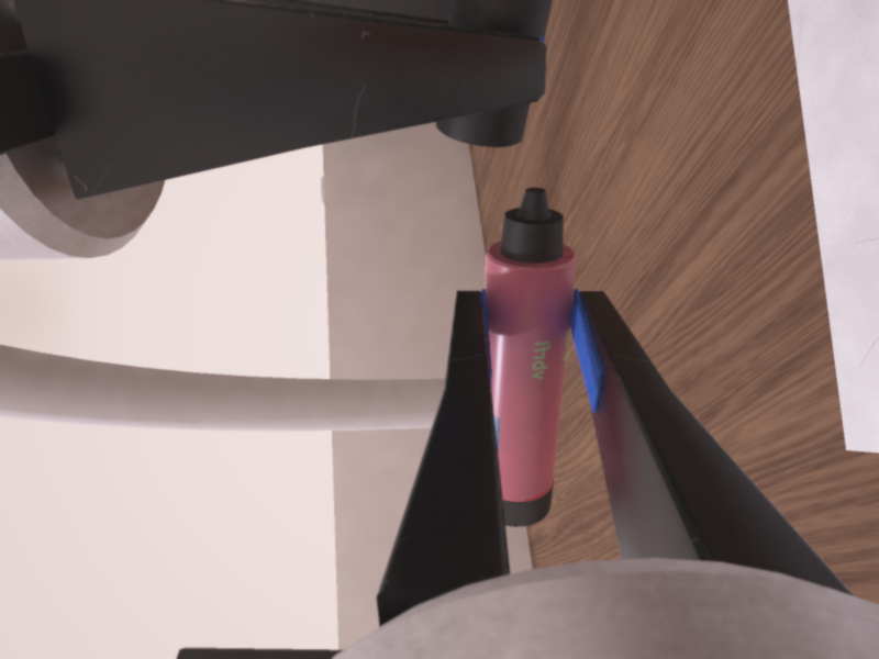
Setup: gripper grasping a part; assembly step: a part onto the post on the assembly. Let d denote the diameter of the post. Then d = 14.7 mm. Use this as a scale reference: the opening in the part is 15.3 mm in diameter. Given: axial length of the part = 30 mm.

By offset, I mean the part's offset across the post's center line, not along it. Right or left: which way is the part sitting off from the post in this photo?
left
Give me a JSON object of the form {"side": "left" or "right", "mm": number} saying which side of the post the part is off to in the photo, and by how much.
{"side": "left", "mm": 12.9}
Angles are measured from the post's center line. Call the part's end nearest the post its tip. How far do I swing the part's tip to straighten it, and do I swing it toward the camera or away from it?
7.3°, toward the camera
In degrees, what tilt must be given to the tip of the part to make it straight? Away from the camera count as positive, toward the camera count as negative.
-7.3°
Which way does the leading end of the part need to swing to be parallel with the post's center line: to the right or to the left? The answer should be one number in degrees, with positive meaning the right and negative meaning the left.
8.6
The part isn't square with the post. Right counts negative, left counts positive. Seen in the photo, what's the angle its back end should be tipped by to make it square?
8.6°
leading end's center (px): (479, 131)
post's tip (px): (535, 189)
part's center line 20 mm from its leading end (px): (496, 31)
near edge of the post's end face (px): (535, 192)
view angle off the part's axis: 72.3°
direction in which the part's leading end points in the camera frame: [-0.14, 0.81, 0.58]
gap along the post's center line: 12.5 mm
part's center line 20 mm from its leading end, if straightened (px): (482, 28)
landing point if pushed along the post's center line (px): (477, 189)
